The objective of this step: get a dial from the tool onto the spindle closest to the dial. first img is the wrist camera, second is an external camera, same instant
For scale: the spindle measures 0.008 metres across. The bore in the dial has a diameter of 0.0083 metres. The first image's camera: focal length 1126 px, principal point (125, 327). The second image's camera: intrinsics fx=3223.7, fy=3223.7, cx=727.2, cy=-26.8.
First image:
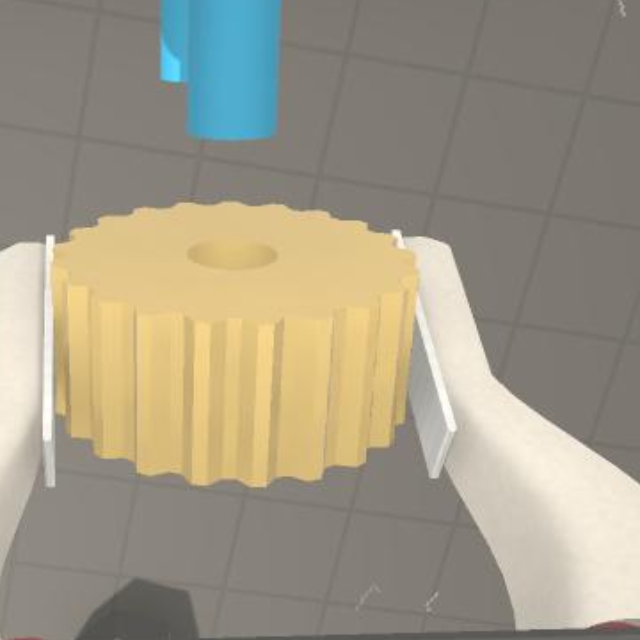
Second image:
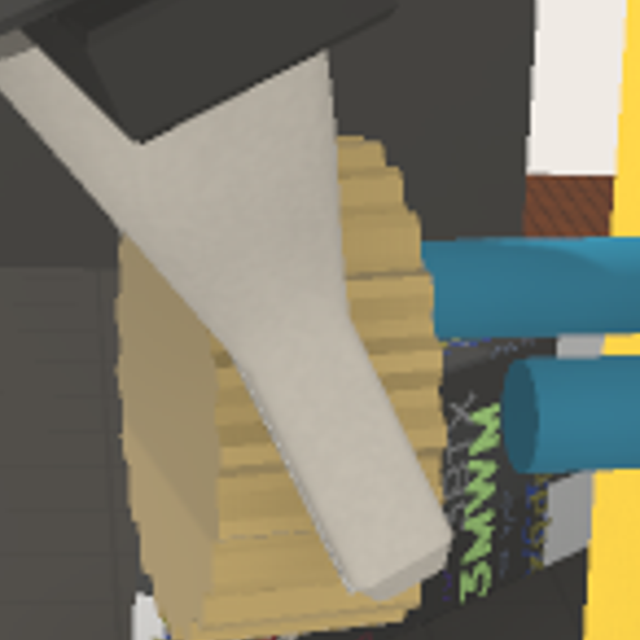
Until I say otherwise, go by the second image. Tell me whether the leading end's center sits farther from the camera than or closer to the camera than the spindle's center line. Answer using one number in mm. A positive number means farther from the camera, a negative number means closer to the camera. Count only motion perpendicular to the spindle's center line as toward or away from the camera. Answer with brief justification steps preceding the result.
The second image: leading end at (375, 377), spindle at (519, 416)
The first image: leading end at (232, 254), spindle at (231, 131)
Let g be the gap along the axis, d the offset away from the second image's camera, and s the offset downward in the second image
s ≈ -3.0 mm
In the second image it looks 9.8 mm out along the axis: 0.95 g + 0.32 d = 9.8
In the first image it looks 0.4 mm across the axis (right is positive): -0.99 d + 0.15 s = 0.4
Solving: g = 10.6 mm, d = -0.9 mm
Answer: -0.9

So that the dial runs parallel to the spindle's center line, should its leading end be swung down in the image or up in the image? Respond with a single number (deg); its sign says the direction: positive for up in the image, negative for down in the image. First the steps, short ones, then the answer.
Leading end at (375, 377)
10 mm back along its center line: (232, 389)
If it were straight, that would be at (232, 381)
The difference has a component of 7.7 px down in the image
At about 14.93 px/mm, that's 7.7 / 14.93 = 0.5 mm
Its tail end leans asin(0.5 / 10) = 3° that way, so its leading end points up in the image
Answer: -3

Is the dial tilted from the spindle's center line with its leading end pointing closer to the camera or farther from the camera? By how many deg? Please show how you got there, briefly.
Leading end at (375, 377)
10 mm back along its center line: (232, 389)
If it were straight, that would be at (232, 381)
The difference has a component of 0.5 px farther from the camera
At about 3.47 px/mm, that's 0.5 / 3.47 = 0.1 mm
Its tail end leans asin(0.1 / 10) = 1° that way, so its leading end points closer to the camera
Answer: Closer, 1°

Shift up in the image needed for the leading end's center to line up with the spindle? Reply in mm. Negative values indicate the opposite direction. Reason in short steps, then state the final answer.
Leading end at (375, 377), spindle at (519, 416)
Gap along the axis ≈ 10.6 mm
Pushed straight on, it lands at (522, 372)
Its miss has a component of 44.0 px up in the image
Scale that way ≈ 14.41 px/mm
Offset = 44.0 / 14.41 = 3.1 mm
Answer: -3.1
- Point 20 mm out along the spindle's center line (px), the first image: (225, 338)
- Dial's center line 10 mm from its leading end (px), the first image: (229, 354)
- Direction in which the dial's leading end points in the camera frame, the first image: [-0.01, -0.92, -0.39]
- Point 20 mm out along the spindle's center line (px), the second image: (238, 427)
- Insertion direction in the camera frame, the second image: [0.93, 0.01, 0.38]
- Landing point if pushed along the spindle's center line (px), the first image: (235, 138)
